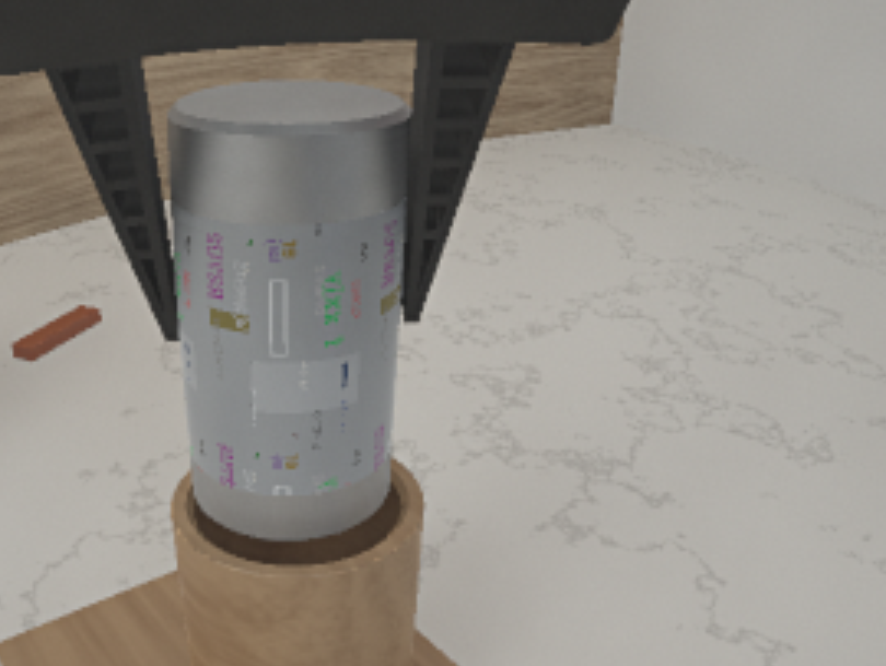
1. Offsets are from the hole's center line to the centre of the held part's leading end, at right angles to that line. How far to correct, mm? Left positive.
-1.5 mm
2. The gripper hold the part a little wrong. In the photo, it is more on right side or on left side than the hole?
Left side
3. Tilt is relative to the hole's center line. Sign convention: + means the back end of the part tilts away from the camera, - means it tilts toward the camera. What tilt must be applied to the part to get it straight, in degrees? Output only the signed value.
+2
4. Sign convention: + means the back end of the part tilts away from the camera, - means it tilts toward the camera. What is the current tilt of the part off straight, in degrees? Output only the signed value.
-2
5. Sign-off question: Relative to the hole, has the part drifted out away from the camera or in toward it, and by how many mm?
Out away from the camera, 4.0 mm
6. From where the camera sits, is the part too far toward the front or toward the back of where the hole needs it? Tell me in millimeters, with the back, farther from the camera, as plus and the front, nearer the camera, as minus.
+4.0 mm
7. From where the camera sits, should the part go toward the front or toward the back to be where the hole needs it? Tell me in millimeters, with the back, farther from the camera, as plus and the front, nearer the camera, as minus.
-4.0 mm
